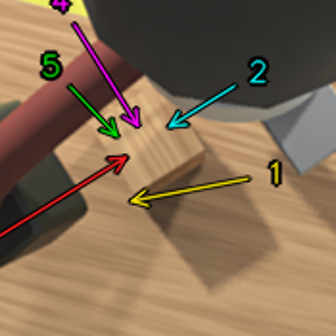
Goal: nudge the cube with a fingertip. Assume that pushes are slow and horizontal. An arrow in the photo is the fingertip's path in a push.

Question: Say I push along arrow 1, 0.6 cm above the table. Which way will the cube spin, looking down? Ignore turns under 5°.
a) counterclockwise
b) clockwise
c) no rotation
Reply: b
